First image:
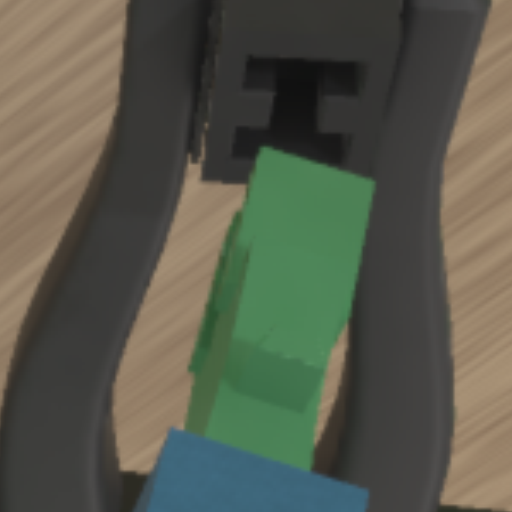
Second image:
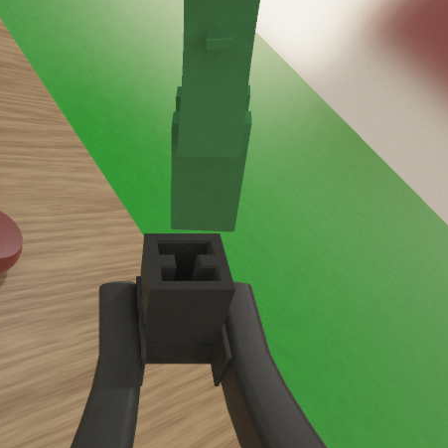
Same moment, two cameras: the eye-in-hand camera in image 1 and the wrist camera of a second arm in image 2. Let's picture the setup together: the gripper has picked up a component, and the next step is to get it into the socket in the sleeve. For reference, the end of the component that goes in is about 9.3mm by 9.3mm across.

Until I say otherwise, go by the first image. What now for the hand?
Tilt the component's back end 7° right, pivoting on its tip. Roll it 11° counterclockwise, as seen from its back end. Move the component 2 mm towards the camera. Then slide it straight in.
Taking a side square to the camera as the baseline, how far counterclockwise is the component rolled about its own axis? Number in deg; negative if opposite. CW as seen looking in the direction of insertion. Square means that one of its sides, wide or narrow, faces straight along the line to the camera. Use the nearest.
-10
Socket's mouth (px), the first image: [295, 114]
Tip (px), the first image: [297, 208]
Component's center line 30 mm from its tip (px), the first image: [237, 459]
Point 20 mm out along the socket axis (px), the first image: [290, 250]
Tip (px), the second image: [203, 211]
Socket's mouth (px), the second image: [187, 259]
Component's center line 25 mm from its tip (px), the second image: [217, 41]
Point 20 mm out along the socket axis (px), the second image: [206, 160]
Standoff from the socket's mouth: 12 mm
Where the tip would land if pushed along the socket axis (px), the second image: [191, 265]
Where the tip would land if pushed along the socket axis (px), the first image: [300, 129]
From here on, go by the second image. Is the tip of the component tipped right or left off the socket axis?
Right
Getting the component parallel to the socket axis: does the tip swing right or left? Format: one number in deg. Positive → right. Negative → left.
-5
